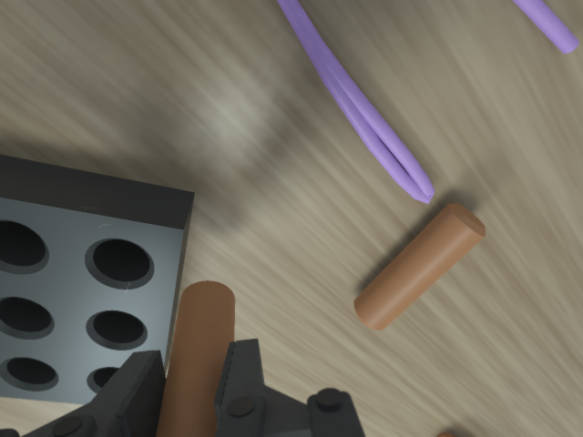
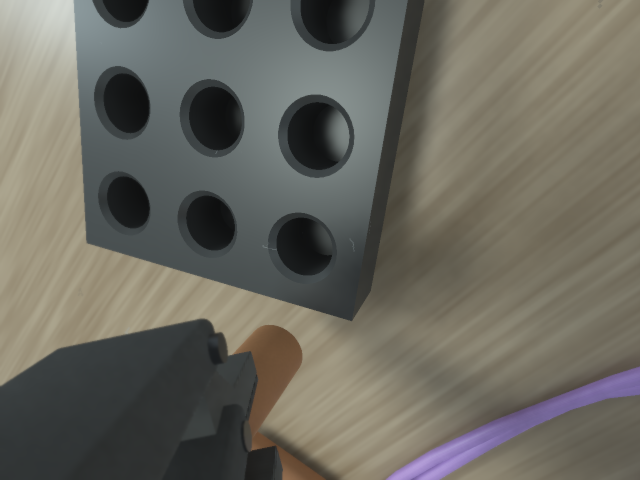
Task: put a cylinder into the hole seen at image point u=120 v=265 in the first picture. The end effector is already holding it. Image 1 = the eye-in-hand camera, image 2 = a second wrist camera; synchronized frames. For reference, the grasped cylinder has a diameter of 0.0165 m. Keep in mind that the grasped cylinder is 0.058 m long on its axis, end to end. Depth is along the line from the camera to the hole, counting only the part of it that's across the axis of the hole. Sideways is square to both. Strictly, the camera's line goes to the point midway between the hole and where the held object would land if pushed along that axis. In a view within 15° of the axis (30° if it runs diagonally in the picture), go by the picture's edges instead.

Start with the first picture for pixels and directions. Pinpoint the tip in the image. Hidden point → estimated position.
(208, 295)
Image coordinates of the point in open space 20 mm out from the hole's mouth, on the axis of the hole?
(97, 312)
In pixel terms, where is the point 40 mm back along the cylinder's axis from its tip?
(196, 420)
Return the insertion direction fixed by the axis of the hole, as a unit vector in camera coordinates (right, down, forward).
[-0.06, -0.55, 0.83]
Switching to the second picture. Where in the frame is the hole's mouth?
(301, 249)
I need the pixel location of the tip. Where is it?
(278, 346)
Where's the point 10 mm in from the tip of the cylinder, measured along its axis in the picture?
(262, 366)
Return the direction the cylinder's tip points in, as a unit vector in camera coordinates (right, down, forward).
[0.34, -0.32, 0.89]
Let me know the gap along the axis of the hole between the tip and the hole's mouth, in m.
0.0068 m
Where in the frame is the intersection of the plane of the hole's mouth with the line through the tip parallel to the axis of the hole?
(288, 335)
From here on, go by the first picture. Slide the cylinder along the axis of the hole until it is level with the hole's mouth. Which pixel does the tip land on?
(211, 281)
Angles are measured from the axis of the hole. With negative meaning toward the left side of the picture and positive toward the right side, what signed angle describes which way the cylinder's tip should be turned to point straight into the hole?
+3°
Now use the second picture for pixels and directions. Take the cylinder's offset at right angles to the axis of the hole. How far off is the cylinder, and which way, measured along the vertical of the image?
15.4 mm toward the bottom
